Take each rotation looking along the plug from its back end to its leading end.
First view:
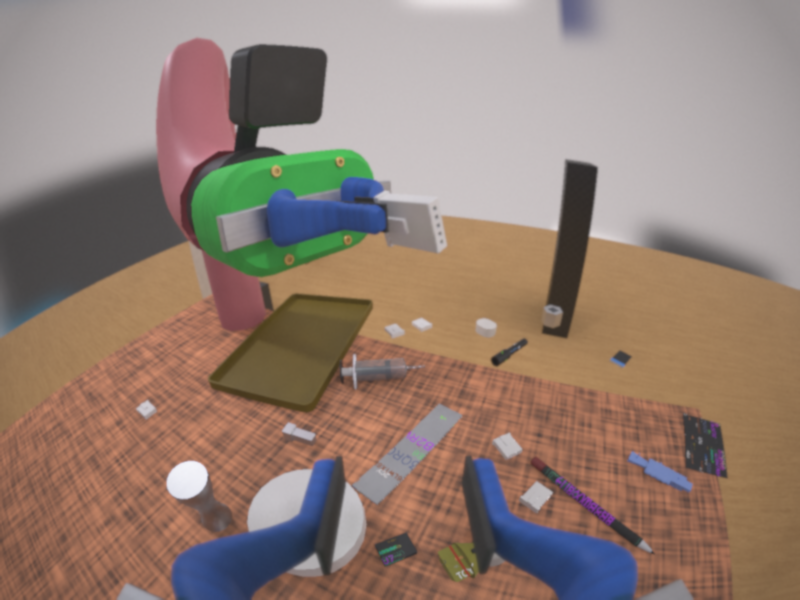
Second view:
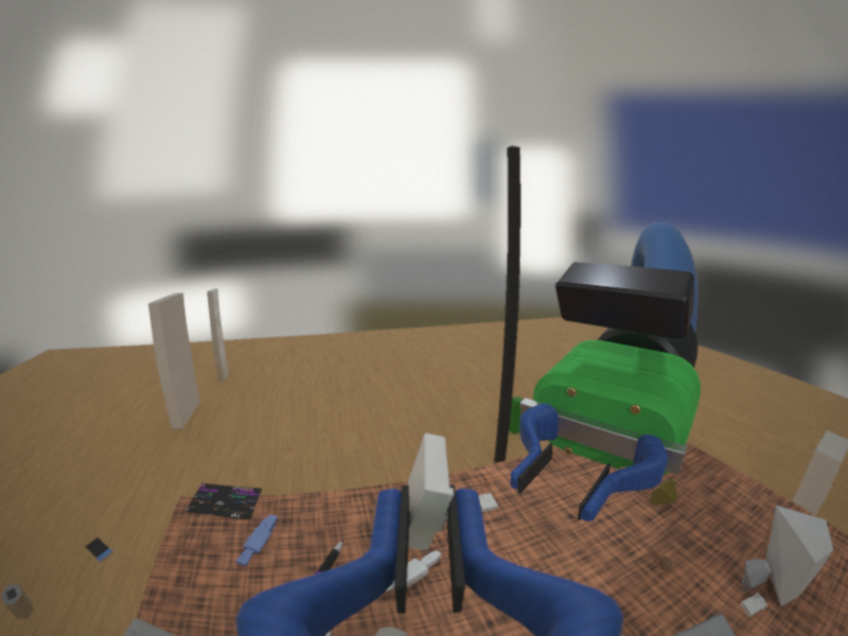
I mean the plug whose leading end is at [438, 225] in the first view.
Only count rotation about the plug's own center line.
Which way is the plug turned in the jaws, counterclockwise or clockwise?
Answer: clockwise
